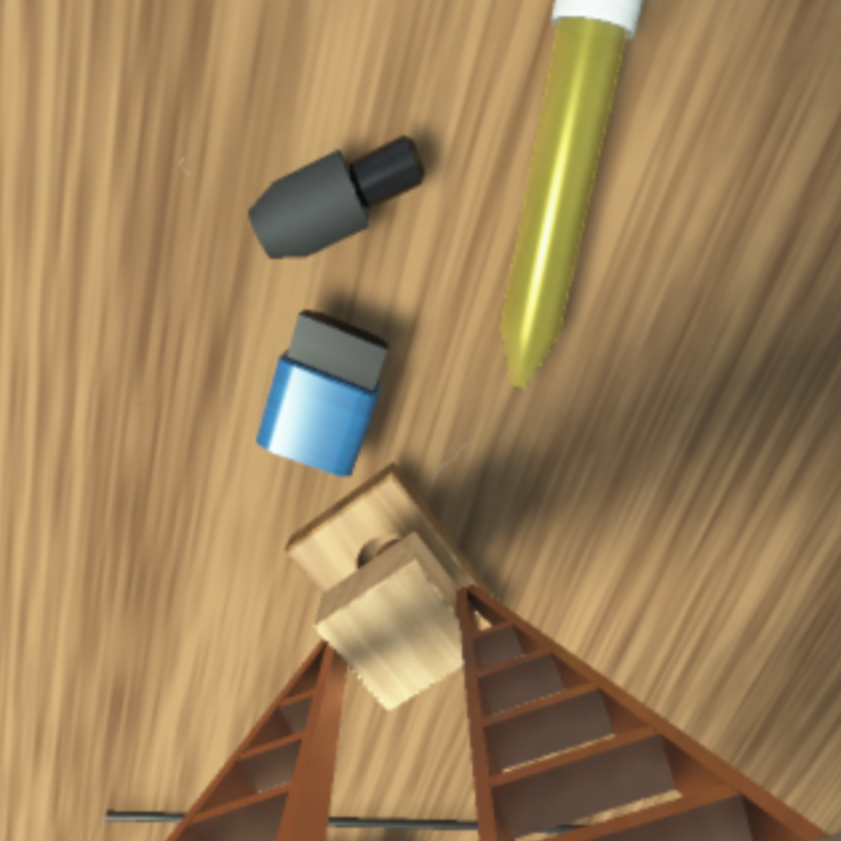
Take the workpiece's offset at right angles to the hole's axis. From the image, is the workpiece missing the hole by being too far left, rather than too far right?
No
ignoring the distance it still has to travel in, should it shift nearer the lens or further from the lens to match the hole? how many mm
further from the lens, 1.7 mm
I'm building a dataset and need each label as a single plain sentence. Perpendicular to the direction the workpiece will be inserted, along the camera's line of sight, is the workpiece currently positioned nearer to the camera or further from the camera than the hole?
It is positioned nearer to the camera.
